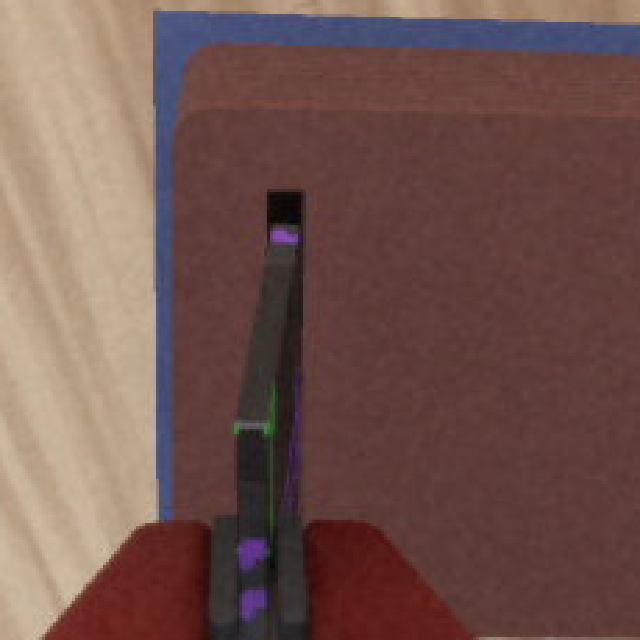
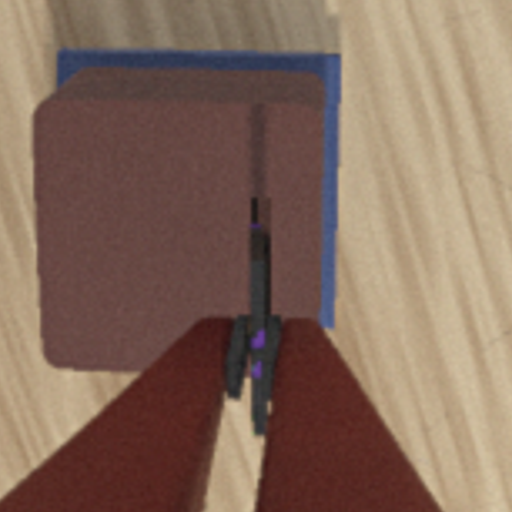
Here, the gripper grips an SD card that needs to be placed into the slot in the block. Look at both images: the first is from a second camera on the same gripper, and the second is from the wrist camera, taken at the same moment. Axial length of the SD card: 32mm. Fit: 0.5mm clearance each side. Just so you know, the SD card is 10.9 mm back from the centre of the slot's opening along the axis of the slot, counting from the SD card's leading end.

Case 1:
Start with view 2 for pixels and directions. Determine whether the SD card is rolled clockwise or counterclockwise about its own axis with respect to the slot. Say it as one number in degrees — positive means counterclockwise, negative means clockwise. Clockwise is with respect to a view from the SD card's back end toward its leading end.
1
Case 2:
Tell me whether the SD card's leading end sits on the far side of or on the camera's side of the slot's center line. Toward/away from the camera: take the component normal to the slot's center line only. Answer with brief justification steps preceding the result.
View 2: leading end at (256, 300), slot at (261, 270)
View 1: leading end at (286, 366), slot at (283, 338)
Let g be the gap along the axis, d the offset away from view 2's camera, and s the offset to the right in view 2
s ≈ 0.2 mm
In view 2 it looks 4.7 mm out along the axis: 0.33 g + 0.94 d = 4.7
In view 1 it looks 2.2 mm out along the axis: 0.3 g - 0.92 d - 0.24 s = 2.2
Solving: g = 11.0 mm, d = 1.1 mm
Answer: far side
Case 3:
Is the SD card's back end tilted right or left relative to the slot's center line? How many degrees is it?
right, 3°
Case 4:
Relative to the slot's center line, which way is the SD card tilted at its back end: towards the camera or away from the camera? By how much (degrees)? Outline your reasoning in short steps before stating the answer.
Leading end at (256, 300)
30 mm back along its center line: (258, 346)
If it were straight, that would be at (240, 376)
The difference has a component of 32.4 px towards the camera
At about 6.83 px/mm, that's 32.4 / 6.83 = 4.7 mm
Its back end leans asin(4.7 / 30) = 9° that way, so its leading end points away from the camera
Answer: towards, 9°
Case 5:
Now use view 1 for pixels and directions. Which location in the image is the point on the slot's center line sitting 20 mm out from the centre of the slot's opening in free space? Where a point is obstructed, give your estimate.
(287, 419)
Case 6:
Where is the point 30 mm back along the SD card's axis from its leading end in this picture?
(255, 569)
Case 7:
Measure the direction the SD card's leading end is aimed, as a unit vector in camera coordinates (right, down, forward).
[0.04, -0.55, 0.83]
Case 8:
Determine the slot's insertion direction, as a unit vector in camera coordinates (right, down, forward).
[-0.04, -0.43, 0.90]
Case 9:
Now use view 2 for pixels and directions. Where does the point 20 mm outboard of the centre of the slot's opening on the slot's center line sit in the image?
(251, 314)
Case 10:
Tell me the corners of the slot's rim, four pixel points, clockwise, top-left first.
(251, 197), (271, 197), (270, 341), (251, 341)
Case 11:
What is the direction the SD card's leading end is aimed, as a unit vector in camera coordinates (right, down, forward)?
[-0.10, -0.12, 0.99]
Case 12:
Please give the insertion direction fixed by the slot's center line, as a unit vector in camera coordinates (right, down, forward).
[-0.02, -0.26, 0.97]
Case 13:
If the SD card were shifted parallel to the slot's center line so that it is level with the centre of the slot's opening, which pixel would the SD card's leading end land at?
(260, 277)
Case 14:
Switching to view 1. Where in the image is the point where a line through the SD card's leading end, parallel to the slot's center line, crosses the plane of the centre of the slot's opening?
(284, 325)
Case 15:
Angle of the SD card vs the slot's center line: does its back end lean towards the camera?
no
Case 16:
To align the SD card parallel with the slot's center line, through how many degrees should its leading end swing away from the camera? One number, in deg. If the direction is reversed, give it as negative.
8
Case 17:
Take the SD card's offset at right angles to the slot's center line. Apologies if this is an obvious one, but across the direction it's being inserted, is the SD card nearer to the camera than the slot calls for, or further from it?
nearer
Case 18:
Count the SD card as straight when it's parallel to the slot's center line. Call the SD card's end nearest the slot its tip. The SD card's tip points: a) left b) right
b
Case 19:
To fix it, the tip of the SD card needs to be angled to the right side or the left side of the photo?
It needs to be angled to the left side.
